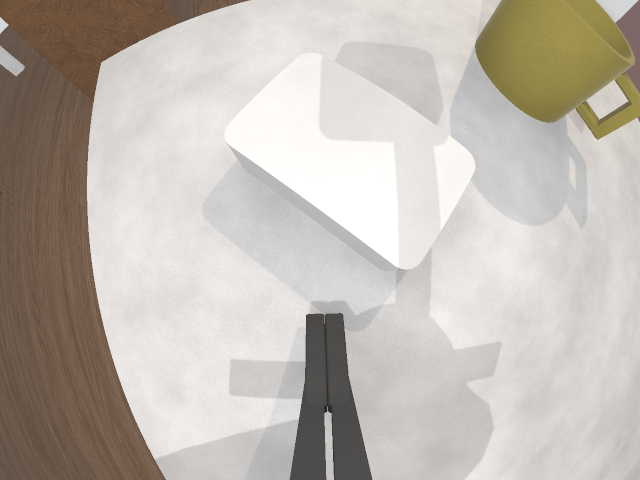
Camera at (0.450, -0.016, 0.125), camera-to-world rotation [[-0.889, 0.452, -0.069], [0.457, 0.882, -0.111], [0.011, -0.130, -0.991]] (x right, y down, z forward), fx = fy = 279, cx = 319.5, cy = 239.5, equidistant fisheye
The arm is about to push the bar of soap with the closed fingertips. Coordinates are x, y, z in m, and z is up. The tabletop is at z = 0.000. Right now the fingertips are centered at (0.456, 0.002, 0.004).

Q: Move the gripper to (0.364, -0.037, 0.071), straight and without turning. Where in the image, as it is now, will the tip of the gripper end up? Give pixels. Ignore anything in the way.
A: (528, 81)

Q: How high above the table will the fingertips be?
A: 0.071 m

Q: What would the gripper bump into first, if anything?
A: The bar of soap

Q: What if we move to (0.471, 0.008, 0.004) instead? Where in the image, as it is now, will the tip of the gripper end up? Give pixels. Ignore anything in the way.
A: (299, 345)

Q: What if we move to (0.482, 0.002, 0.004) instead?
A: (270, 345)

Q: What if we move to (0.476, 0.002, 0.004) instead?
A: (282, 339)

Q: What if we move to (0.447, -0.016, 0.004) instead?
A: (323, 272)
